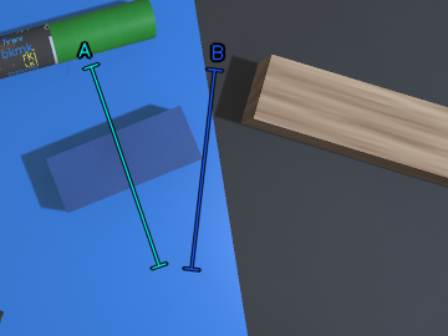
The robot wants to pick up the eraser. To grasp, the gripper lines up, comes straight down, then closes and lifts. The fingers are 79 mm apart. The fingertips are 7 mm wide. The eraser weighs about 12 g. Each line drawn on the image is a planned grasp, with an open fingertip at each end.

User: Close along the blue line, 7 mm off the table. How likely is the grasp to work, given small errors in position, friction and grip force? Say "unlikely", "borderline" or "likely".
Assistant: unlikely
